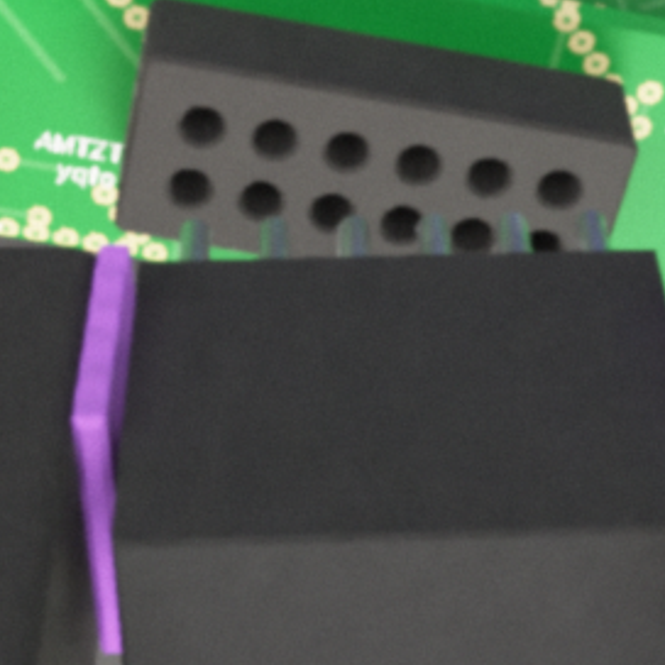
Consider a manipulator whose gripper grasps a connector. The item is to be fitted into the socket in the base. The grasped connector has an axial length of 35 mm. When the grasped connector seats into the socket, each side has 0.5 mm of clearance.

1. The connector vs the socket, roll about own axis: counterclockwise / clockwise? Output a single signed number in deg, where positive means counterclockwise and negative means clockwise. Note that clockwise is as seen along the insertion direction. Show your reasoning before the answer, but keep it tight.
Across its leading end, its midline runs from [197, 265] to [588, 256]
Matched to the socket, that would run from [200, 228] to [581, 292]
So it's rolled about 13° counterclockwise
Answer: 13
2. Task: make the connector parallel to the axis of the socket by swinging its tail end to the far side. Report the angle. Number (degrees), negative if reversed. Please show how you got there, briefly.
Leading end at [393, 261]
30 mm back along its center line: [414, 557]
If it were straight, that would be at [411, 565]
The difference has a component of 7.5 px to the near side
At about 14.01 px/mm, that's 7.5 / 14.01 = 0.5 mm
Its tail end leans asin(0.5 / 30) = 1° that way, so its leading end points to the far side
Answer: 1
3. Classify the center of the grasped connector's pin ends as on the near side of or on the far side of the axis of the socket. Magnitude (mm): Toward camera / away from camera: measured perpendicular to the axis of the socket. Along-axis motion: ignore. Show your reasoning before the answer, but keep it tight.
Leading end at [393, 261], socket at [375, 189]
Gap along the axis ≈ 12.6 mm
Pushed straight in, it lands at [387, 160]
Its miss has a component of 27.4 px to the near side
Scale that way ≈ 12.25 px/mm
Offset = 27.4 / 12.25 = 2.2 mm
Answer: 2.2 mm to the near side
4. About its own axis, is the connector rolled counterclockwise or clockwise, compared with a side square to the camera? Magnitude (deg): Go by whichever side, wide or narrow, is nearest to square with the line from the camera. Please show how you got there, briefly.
Across its leading end, its midline runs from [197, 265] to [588, 256]
Square to the camera, that would run from [198, 274] to [588, 247]
So it's rolled about 3° clockwise
Answer: 3° clockwise
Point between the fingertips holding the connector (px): [405, 361]
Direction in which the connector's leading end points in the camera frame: [-0.04, -0.55, 0.84]
